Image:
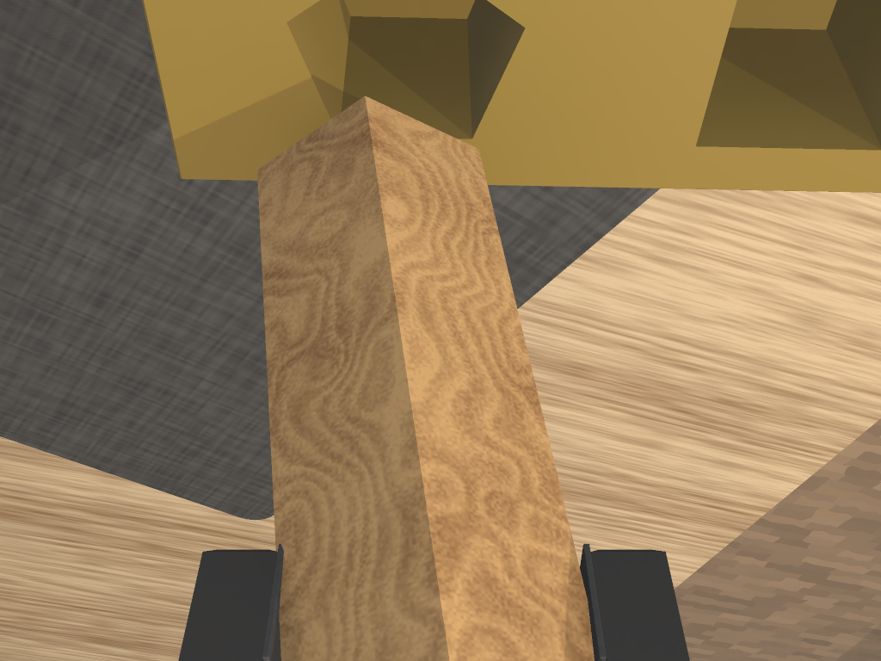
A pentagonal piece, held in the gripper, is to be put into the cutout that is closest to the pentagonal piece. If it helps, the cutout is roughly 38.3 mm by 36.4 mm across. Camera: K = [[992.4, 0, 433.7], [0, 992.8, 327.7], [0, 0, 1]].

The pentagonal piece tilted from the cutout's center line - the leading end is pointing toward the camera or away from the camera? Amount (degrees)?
Toward, 4°

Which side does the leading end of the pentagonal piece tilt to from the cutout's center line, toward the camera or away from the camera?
Toward

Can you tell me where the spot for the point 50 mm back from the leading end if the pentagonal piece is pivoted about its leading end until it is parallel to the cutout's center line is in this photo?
(356, 417)

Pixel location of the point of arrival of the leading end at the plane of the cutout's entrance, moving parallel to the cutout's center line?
(372, 154)

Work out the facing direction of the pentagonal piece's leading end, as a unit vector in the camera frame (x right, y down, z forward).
[-0.14, -0.80, 0.59]

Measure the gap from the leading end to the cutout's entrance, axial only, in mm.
8.3 mm

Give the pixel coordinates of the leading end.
(370, 184)

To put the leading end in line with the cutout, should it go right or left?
Right

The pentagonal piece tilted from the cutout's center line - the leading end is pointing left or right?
Left

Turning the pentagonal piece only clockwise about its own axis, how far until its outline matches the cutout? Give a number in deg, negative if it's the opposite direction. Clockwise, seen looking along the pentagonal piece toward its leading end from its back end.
2

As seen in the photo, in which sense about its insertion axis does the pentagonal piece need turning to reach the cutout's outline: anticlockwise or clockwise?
clockwise

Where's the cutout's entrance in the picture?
(406, 58)

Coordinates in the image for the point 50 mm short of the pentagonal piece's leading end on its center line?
(405, 430)

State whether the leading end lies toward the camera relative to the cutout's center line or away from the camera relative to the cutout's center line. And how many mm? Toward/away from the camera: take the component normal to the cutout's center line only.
Away, 20.5 mm

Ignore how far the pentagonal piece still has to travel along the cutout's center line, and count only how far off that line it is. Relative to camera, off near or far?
Far
